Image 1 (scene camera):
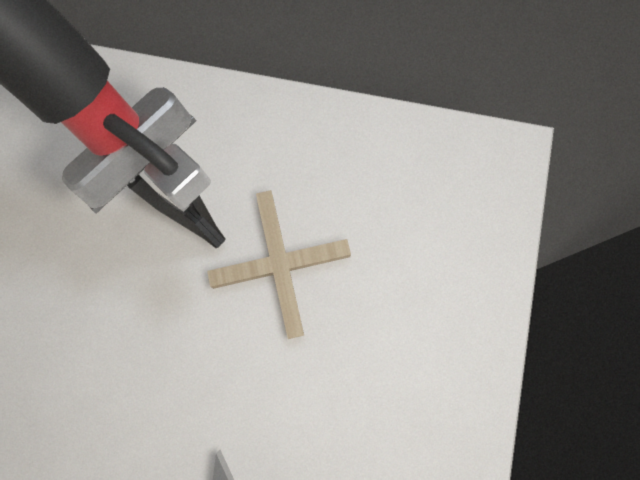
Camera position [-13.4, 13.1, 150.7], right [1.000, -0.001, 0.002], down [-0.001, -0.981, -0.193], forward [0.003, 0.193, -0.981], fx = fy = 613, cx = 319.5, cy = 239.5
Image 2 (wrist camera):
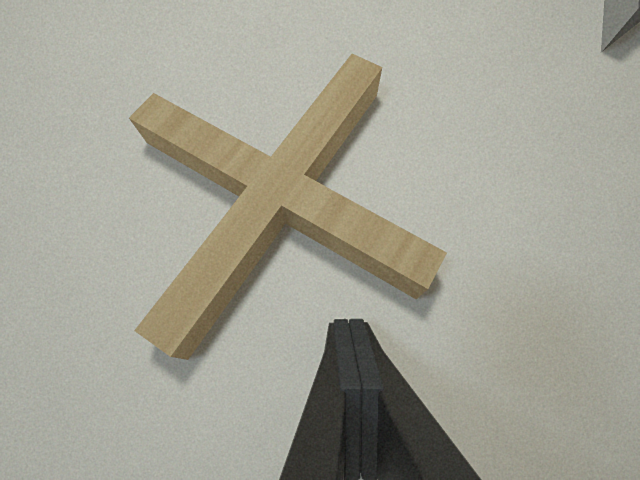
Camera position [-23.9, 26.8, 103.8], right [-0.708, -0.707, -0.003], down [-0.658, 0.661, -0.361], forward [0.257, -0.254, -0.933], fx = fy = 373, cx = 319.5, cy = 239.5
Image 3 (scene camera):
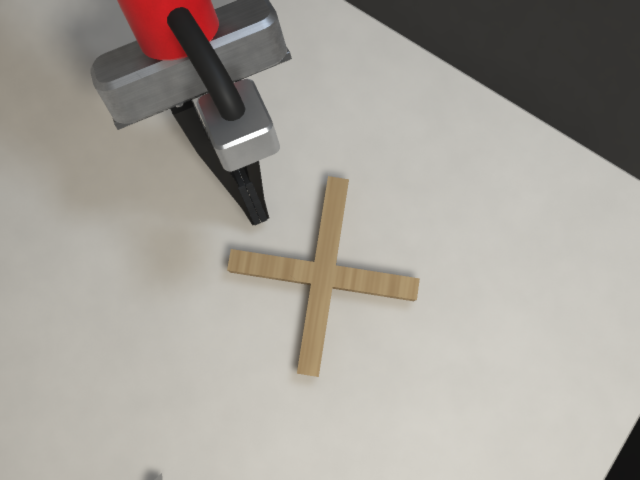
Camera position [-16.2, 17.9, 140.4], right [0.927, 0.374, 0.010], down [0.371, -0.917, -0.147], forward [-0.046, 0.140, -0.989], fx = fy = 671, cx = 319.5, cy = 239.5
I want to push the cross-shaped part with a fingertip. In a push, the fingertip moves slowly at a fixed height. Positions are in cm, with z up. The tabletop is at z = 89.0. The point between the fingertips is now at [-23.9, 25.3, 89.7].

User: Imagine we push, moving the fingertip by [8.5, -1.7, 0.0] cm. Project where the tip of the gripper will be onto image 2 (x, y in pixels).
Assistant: [232, 178]

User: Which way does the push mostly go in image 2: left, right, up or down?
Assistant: up

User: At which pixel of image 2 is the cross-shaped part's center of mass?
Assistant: [278, 191]

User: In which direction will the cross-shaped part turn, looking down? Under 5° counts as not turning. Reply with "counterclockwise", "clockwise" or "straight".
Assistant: clockwise
